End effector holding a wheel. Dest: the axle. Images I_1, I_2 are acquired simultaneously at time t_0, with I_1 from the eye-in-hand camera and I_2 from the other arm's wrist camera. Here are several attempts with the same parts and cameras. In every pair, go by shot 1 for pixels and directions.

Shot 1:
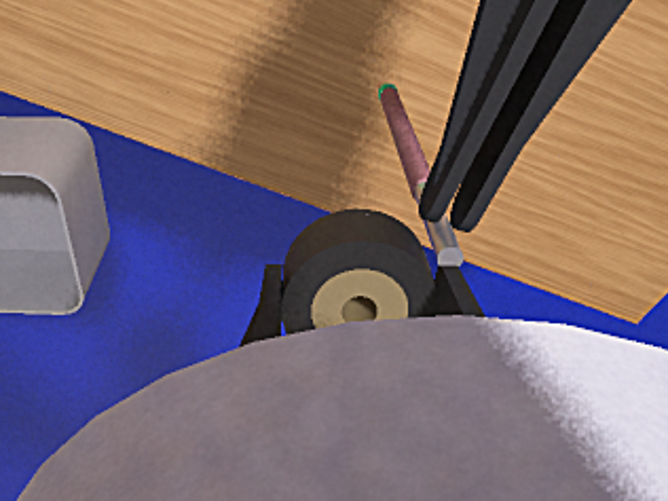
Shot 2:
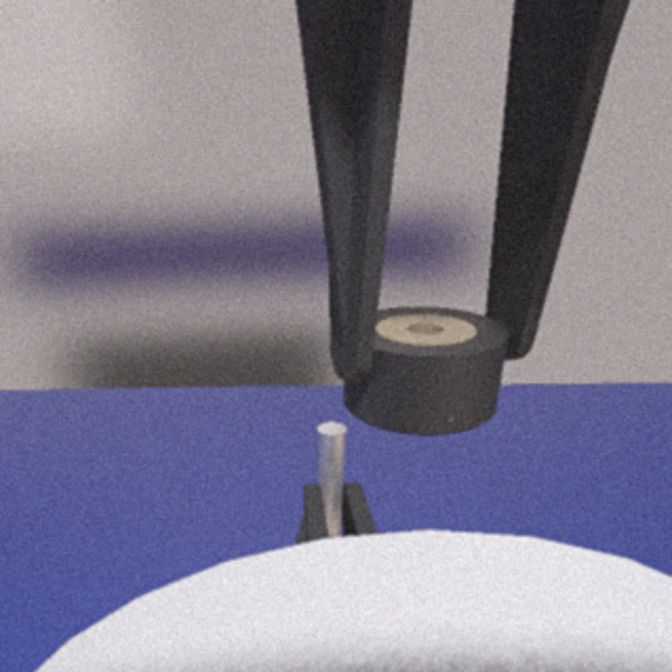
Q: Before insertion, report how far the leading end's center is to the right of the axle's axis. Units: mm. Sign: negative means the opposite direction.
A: -19.5
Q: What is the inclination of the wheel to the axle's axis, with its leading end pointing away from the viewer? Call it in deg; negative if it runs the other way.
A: 0
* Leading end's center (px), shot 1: (354, 272)
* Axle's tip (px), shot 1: (450, 258)
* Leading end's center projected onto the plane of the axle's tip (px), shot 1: (354, 271)
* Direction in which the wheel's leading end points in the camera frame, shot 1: [0.05, -0.50, 0.86]

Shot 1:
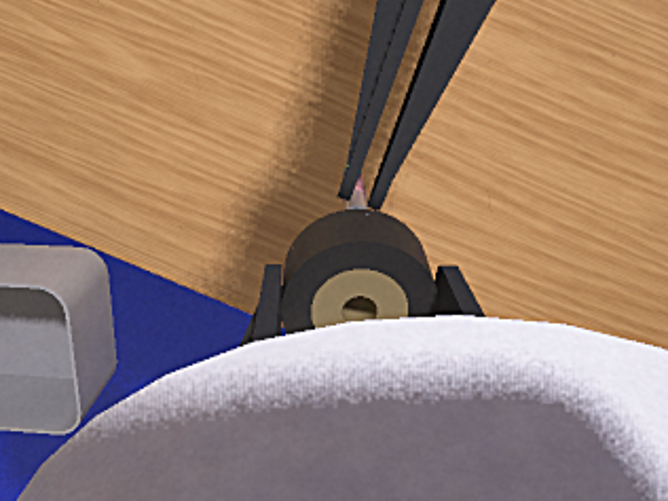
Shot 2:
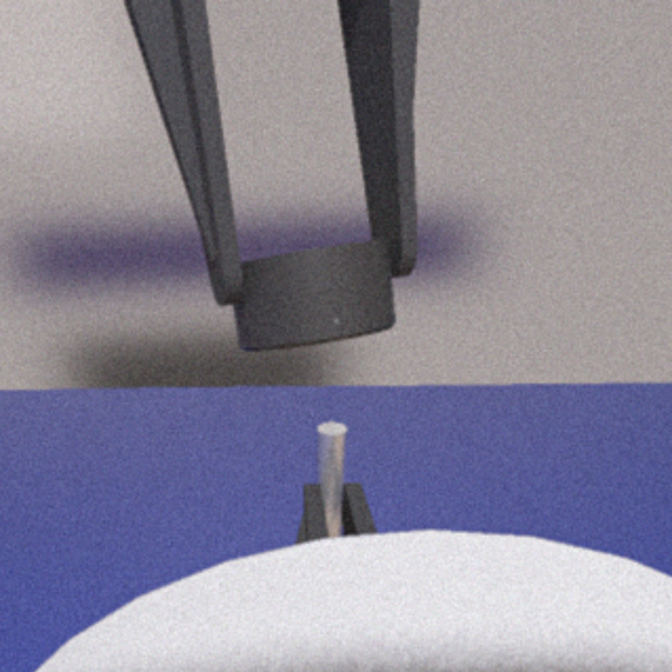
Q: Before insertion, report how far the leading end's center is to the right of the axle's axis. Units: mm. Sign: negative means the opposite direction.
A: -0.3
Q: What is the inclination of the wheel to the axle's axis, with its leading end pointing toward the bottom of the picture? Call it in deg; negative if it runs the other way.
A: -16
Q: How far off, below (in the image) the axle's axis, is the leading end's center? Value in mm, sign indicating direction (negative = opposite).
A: +9.6
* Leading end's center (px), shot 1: (354, 272)
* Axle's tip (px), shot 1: (356, 217)
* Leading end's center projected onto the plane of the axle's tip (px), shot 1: (354, 259)
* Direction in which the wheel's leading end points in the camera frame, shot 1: [0.06, -0.50, 0.86]

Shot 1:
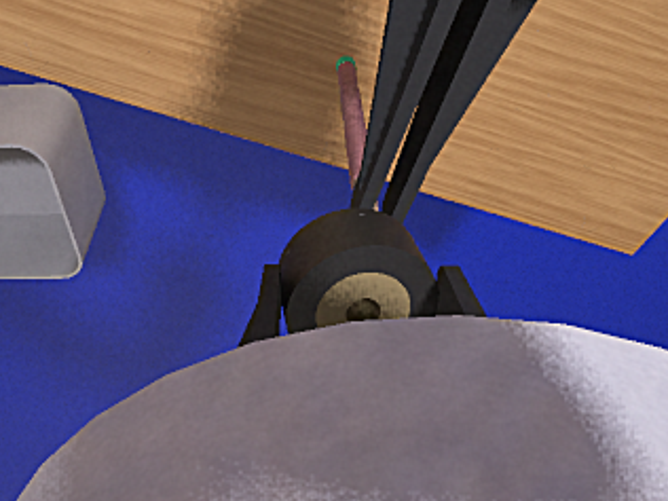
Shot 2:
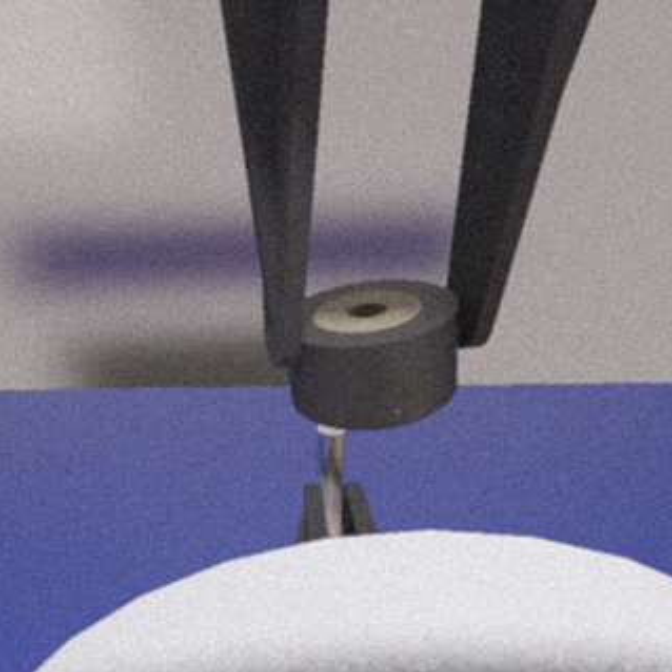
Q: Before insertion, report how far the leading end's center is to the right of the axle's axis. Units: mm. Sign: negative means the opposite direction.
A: -6.0
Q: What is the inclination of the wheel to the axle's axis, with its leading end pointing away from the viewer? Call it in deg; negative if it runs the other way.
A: 0
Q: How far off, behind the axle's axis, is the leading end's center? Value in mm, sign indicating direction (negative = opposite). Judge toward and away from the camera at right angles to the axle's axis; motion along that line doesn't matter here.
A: -3.8
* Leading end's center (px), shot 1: (346, 270)
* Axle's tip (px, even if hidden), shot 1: (374, 260)
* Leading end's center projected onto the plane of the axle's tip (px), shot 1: (344, 249)
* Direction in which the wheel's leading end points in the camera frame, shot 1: [-0.11, -0.56, 0.82]

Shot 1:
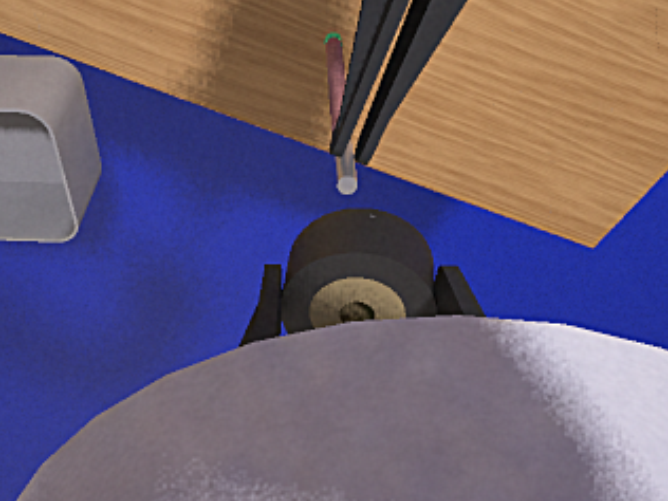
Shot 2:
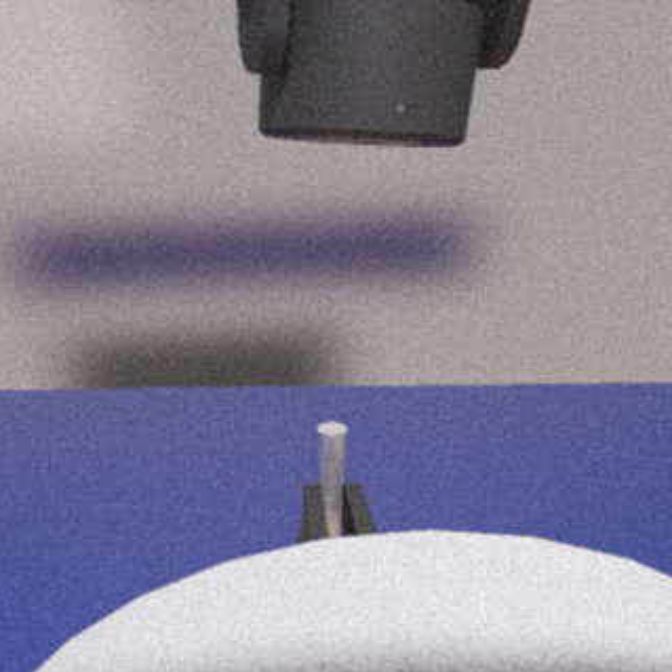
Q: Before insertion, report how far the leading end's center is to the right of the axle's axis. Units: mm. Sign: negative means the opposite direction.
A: +1.0
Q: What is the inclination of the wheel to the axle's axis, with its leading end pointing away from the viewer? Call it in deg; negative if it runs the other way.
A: -4
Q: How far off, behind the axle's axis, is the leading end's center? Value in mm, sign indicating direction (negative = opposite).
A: -6.3
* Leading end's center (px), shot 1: (360, 265)
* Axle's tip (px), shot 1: (347, 185)
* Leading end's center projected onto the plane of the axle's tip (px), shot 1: (349, 163)
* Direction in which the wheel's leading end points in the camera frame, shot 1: [0.15, -0.64, 0.75]

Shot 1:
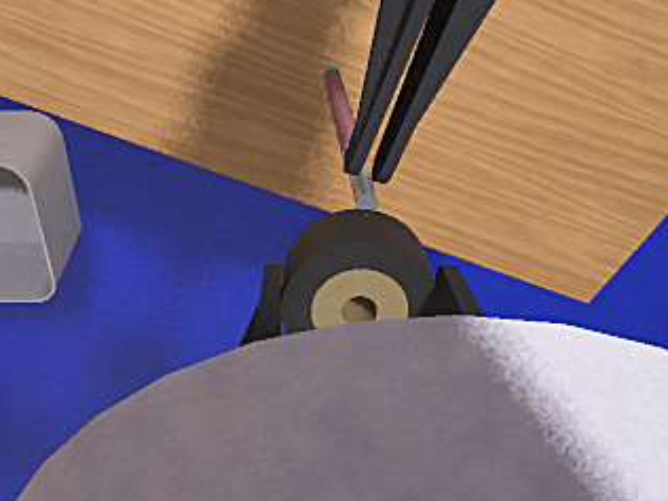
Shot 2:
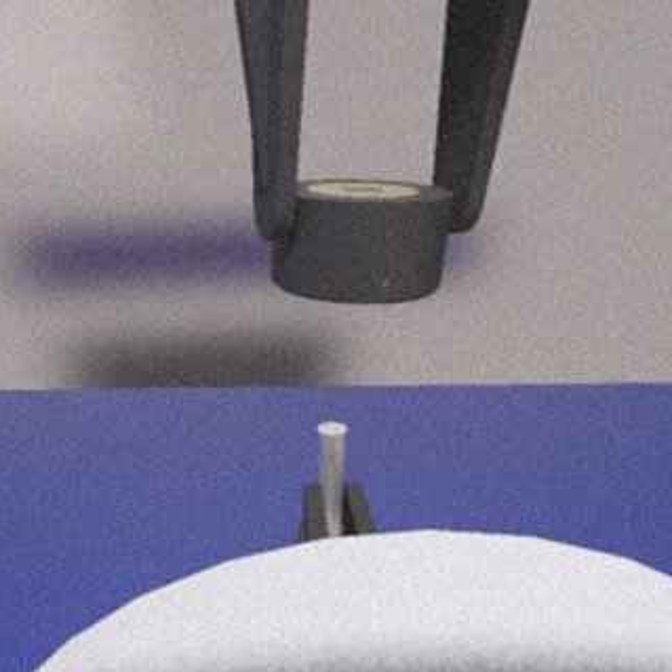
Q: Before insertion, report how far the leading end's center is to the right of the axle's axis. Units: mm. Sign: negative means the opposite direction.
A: -6.2
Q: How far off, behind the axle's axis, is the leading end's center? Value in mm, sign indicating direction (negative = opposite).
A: +3.1
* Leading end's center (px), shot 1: (354, 272)
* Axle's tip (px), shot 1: (367, 204)
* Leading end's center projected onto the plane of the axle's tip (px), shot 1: (344, 222)
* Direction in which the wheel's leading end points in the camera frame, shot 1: [0.06, -0.50, 0.86]
